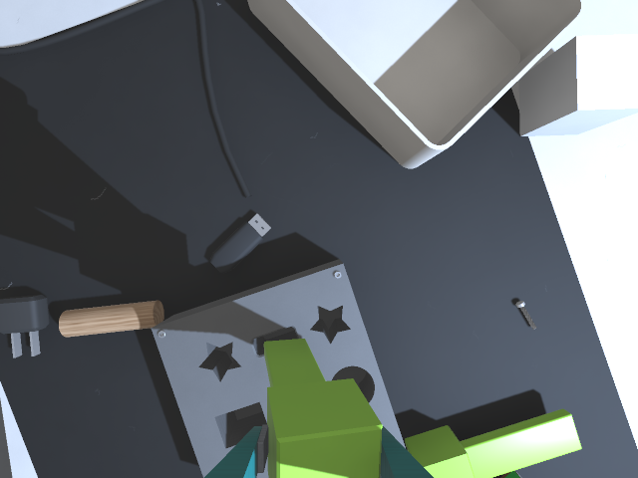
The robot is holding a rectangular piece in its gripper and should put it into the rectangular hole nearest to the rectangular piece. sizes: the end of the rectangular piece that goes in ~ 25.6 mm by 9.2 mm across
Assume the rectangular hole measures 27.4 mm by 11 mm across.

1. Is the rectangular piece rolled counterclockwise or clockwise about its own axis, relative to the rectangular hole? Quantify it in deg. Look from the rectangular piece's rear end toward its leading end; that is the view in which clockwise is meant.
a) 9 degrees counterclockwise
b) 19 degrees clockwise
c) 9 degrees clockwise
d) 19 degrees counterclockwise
b
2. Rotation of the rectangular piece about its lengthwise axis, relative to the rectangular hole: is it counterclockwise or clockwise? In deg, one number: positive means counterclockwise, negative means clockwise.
-19
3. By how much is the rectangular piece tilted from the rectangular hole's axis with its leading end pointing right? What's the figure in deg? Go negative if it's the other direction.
-14
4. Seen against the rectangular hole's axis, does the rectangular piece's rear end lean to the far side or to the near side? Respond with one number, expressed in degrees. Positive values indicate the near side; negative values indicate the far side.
-3
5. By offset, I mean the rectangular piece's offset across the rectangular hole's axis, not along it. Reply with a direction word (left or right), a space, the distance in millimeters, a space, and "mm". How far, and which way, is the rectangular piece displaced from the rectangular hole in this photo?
right 6.7 mm
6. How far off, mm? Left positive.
-6.7 mm
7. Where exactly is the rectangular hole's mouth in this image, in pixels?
[275, 341]
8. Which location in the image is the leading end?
[284, 346]
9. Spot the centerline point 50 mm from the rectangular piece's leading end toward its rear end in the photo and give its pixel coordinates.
[299, 388]
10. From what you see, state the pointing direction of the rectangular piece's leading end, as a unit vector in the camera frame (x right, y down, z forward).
[-0.22, -0.14, 0.97]
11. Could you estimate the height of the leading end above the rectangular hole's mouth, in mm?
4.4 mm
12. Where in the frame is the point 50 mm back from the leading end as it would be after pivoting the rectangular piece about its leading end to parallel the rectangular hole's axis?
[276, 377]
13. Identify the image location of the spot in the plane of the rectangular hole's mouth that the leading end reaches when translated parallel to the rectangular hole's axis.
[285, 344]
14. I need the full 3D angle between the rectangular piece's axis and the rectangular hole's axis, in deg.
14 degrees
